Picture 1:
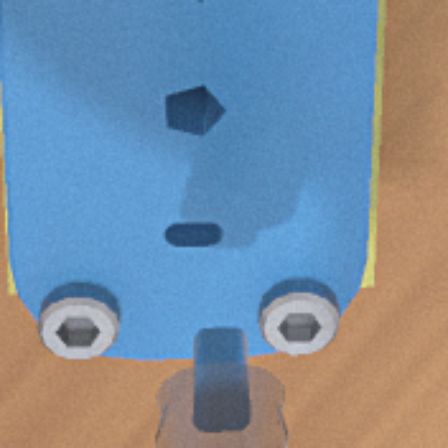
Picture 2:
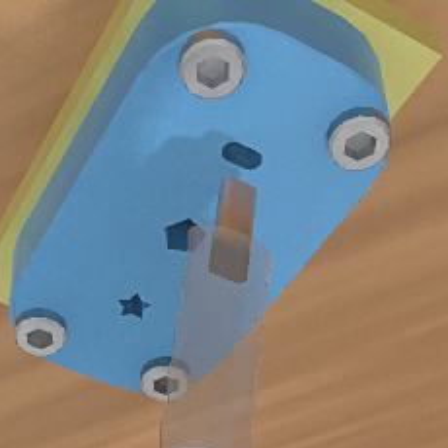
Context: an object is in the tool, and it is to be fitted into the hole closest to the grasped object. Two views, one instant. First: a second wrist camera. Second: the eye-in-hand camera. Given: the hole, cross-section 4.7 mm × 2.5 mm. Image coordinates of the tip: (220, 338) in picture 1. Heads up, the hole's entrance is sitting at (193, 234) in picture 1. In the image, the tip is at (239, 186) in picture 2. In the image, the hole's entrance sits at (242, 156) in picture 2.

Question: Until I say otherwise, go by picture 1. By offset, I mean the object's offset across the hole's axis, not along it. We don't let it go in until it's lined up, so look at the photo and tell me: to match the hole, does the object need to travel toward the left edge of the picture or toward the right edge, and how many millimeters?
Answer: Toward the left edge, 2 mm

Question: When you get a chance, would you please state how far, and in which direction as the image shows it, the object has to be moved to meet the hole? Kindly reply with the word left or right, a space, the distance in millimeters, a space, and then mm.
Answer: left 2 mm

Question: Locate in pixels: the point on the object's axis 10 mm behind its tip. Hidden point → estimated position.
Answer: (221, 417)

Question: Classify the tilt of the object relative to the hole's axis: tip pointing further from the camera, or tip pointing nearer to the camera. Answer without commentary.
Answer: further

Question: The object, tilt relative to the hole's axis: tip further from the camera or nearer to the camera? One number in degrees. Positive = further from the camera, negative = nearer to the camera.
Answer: 15

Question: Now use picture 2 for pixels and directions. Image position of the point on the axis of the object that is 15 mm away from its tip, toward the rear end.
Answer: (222, 314)

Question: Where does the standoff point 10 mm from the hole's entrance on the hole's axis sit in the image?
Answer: (246, 219)

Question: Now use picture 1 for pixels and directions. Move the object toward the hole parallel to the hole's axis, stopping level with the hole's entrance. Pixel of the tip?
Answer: (221, 254)

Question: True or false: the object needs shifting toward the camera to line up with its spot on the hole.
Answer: True

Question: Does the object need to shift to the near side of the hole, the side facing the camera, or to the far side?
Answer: near

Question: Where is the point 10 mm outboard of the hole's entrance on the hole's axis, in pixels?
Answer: (191, 331)

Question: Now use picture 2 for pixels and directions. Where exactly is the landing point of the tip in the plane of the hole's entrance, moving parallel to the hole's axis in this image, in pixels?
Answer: (235, 132)

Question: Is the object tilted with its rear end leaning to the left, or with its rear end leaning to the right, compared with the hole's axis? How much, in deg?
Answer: 9 degrees left

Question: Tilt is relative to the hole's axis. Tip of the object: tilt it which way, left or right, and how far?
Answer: 9° to the left
